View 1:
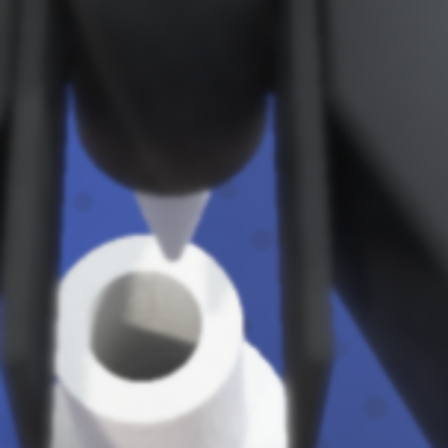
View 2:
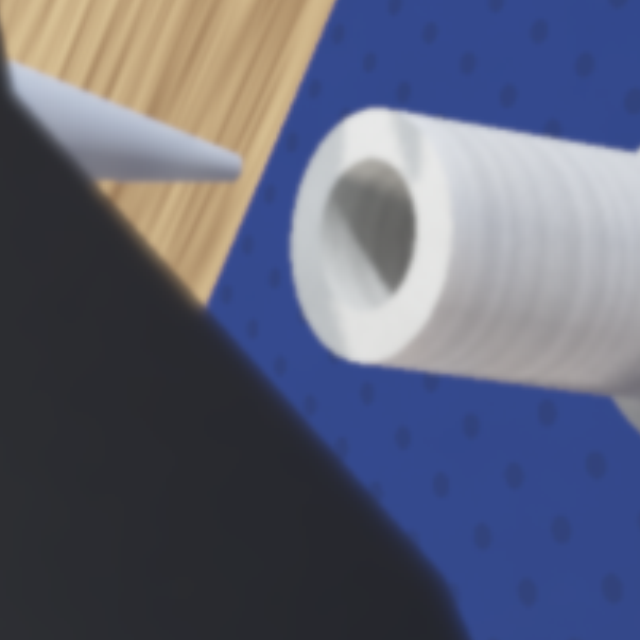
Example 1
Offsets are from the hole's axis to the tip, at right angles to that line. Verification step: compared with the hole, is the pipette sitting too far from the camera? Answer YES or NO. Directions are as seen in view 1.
YES
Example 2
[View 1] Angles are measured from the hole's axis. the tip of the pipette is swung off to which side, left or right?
left
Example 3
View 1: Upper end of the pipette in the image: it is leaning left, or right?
right
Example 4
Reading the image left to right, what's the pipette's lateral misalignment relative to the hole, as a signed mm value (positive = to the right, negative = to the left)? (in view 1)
+3.3 mm
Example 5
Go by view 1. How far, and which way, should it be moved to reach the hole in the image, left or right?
3.3 mm left
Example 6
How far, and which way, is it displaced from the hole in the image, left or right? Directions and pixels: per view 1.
3.3 mm right
